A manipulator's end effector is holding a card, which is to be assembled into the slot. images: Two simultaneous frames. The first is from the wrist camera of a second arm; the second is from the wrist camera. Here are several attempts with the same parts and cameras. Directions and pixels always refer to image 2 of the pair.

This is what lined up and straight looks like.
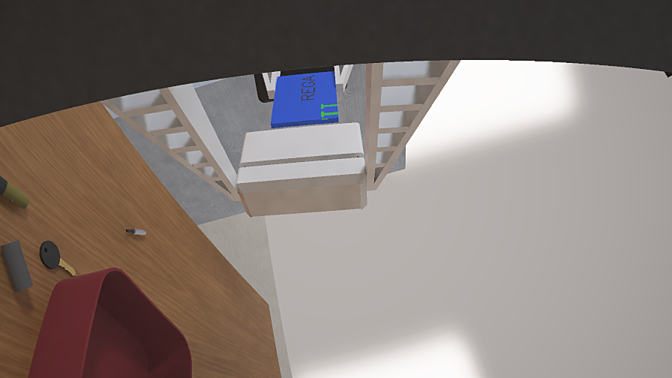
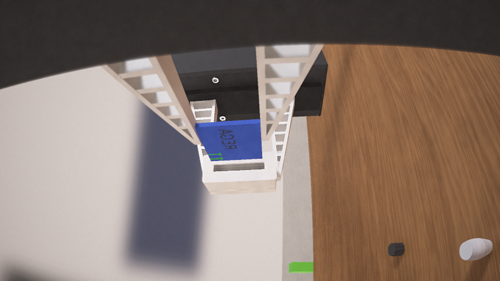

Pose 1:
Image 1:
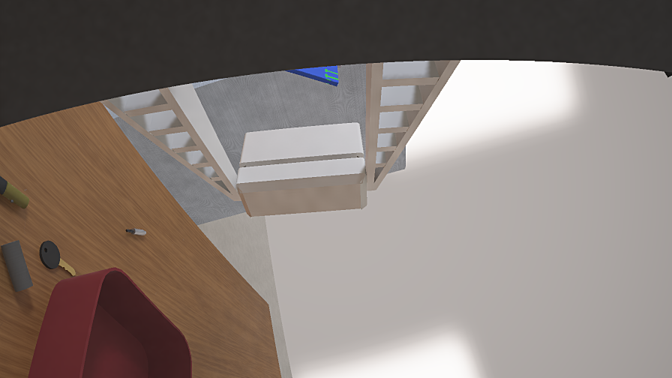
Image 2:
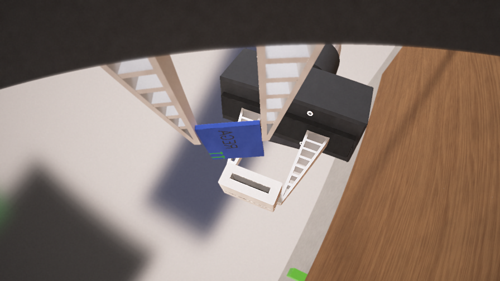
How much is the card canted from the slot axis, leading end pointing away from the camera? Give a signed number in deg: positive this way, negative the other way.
2
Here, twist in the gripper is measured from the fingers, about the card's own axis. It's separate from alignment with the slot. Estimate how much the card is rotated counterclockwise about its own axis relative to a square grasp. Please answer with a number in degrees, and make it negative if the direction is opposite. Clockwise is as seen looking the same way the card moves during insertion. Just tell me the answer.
0
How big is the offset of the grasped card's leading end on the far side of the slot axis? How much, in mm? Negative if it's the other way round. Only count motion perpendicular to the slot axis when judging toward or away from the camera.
0.6
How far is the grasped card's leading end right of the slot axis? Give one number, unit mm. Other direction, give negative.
-2.1
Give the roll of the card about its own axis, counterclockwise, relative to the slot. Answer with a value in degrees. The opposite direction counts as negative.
25
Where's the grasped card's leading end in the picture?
(238, 155)
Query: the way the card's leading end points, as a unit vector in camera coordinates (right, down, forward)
[0.10, 0.40, 0.91]

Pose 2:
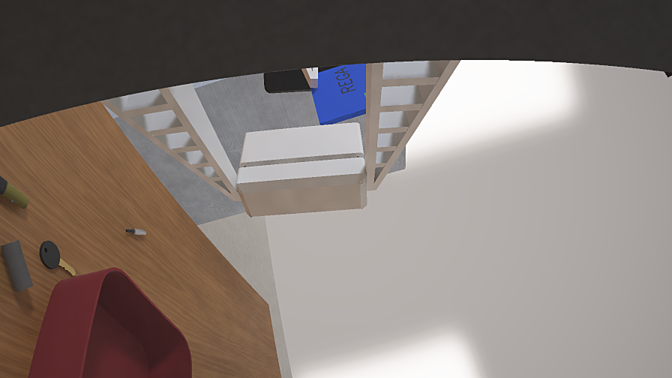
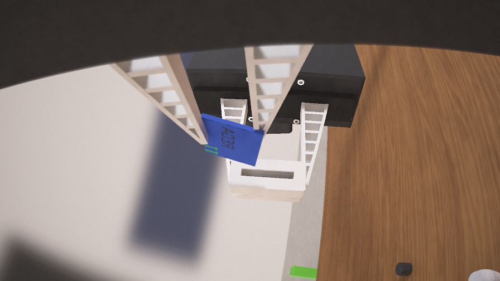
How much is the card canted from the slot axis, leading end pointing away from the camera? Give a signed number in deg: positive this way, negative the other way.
2
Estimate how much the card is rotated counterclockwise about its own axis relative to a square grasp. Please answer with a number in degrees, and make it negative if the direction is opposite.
-18
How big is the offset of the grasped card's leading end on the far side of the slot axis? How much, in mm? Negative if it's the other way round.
7.9
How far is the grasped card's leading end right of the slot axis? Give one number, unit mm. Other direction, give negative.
-15.9
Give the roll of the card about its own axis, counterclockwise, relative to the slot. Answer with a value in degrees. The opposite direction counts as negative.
-10
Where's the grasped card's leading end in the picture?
(230, 157)
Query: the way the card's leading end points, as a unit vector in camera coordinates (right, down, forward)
[-0.08, 0.44, 0.90]
